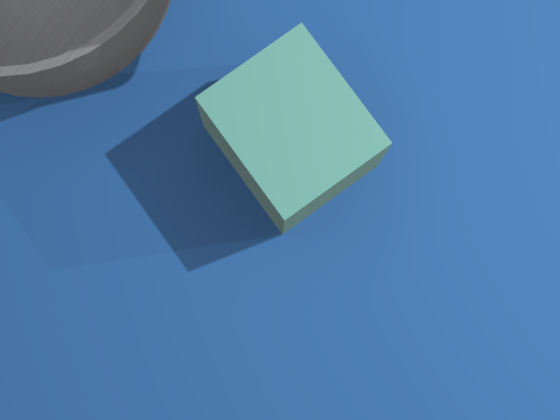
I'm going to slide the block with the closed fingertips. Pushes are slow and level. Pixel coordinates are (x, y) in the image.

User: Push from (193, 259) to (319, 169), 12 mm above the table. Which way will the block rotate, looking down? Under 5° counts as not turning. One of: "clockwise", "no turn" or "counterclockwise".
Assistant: counterclockwise
